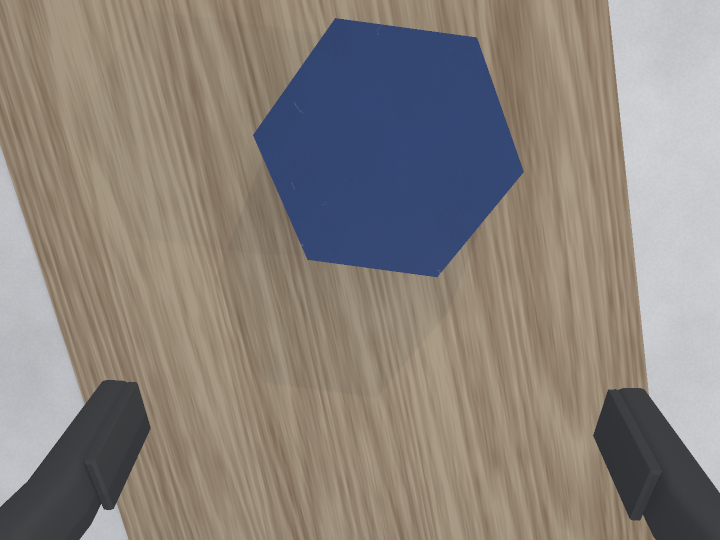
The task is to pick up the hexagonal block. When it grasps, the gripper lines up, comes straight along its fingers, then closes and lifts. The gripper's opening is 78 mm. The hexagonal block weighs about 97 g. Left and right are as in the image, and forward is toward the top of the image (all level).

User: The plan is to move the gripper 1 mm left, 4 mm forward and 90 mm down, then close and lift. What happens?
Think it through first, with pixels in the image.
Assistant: Open fingertips: (253, 273) and (486, 276)
Their height above the table: 9 mm
Way in: clear.
The fingers overlap it by 5 mm from their tips.
They only catch its edge, so the first finger pushes it aside.
Answer: A finger catches its edge, and pushes it aside.
